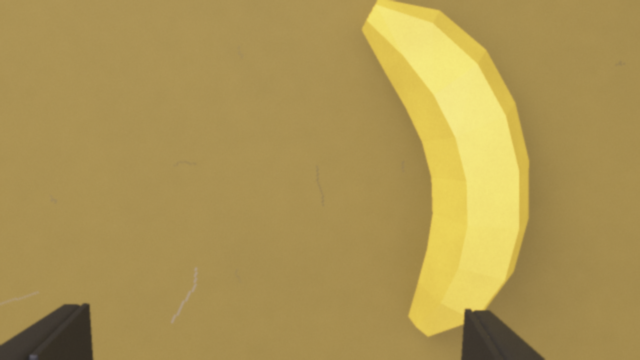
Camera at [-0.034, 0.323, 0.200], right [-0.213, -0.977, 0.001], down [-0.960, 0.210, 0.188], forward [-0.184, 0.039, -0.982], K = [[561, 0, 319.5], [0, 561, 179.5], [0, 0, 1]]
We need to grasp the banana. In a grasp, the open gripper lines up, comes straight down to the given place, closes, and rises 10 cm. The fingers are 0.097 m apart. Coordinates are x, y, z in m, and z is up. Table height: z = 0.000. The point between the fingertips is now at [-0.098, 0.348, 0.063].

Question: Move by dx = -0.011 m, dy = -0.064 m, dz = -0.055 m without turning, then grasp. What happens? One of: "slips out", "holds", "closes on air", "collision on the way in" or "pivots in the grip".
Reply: holds
